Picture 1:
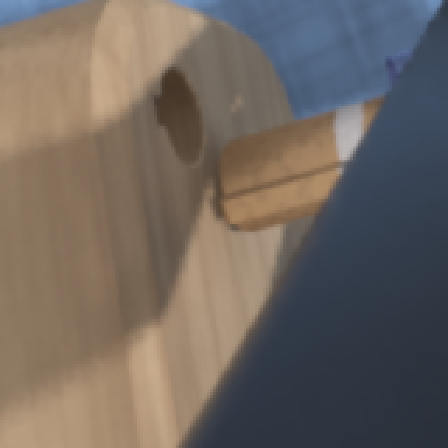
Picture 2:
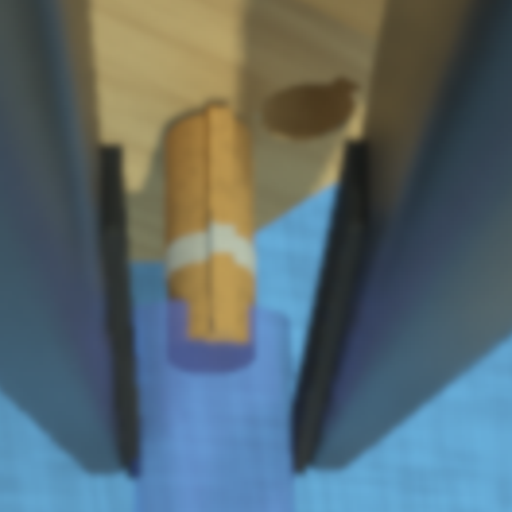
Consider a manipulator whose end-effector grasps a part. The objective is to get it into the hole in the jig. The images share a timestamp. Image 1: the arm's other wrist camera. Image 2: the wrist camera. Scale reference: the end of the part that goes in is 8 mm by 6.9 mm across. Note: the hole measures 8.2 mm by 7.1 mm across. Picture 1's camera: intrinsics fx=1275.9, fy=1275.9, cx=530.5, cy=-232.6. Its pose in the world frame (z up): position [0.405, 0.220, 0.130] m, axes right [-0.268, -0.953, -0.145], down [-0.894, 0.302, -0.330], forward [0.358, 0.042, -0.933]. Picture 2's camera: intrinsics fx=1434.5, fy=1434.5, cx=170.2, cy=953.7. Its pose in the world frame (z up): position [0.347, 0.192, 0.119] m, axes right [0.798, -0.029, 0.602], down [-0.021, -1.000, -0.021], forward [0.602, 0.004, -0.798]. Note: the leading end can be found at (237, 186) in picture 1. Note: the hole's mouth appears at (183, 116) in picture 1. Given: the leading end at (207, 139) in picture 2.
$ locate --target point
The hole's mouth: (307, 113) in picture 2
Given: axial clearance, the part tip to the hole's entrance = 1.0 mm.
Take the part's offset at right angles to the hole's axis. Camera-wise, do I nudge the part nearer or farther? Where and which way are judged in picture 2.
nearer
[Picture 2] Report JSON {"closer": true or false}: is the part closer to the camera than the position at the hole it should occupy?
{"closer": false}
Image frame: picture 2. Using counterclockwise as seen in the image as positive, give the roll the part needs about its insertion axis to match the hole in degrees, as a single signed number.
-27
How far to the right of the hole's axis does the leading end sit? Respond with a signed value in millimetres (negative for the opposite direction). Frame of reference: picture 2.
-7.6
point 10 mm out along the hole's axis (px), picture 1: (314, 75)
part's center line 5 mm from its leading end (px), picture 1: (301, 168)
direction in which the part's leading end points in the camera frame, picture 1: [-0.96, 0.29, 0.05]
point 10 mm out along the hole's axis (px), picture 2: (311, 244)
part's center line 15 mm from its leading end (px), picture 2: (211, 333)
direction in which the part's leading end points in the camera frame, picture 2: [-0.02, -1.00, 0.01]
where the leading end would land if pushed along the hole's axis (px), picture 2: (207, 126)
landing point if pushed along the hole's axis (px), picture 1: (225, 190)
